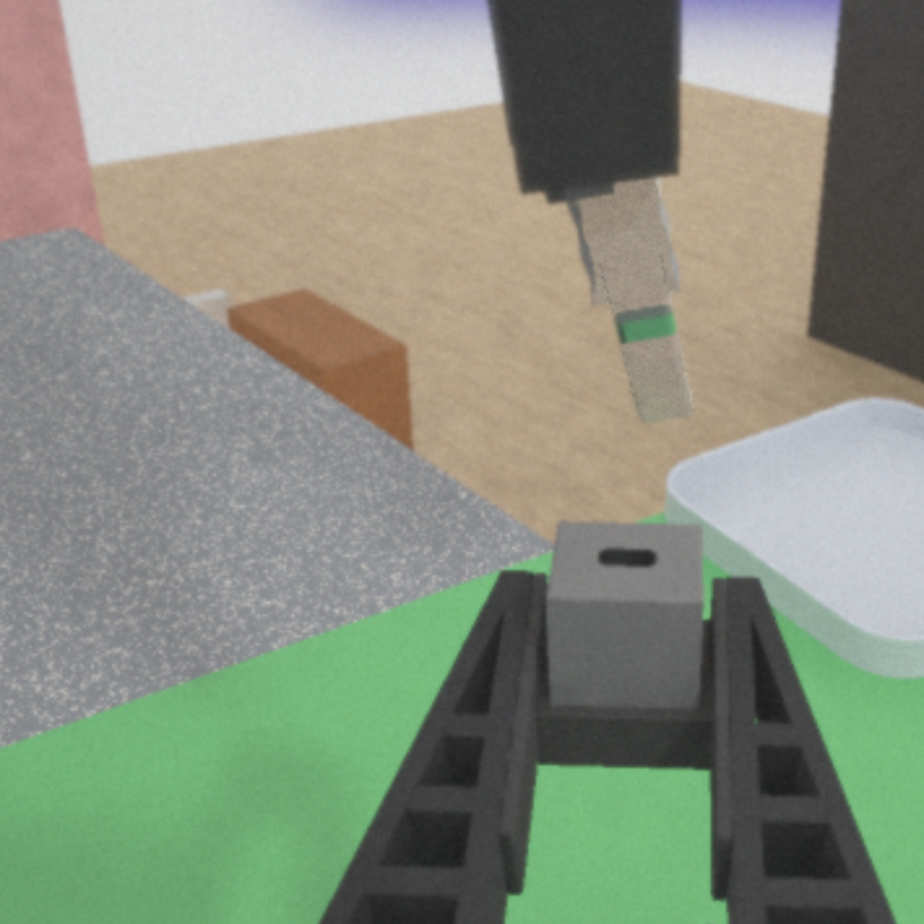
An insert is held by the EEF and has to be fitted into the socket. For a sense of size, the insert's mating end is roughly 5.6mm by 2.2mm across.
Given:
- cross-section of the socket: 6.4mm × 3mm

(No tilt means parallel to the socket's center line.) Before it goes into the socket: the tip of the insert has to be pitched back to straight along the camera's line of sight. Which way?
Toward the lens
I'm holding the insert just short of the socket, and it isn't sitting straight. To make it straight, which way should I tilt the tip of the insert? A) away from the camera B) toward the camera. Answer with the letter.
B
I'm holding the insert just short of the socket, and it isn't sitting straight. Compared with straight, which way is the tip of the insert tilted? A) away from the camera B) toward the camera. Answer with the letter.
A
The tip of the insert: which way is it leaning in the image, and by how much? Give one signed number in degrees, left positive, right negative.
-12°
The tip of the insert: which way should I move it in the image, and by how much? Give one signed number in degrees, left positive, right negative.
12°
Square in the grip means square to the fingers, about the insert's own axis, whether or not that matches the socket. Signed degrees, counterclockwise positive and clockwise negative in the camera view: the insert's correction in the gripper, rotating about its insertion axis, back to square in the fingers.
11°
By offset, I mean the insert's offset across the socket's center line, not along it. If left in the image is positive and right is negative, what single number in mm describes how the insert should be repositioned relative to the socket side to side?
+4 mm
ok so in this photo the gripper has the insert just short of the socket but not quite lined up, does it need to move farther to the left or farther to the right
farther to the left
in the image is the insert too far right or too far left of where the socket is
too far right
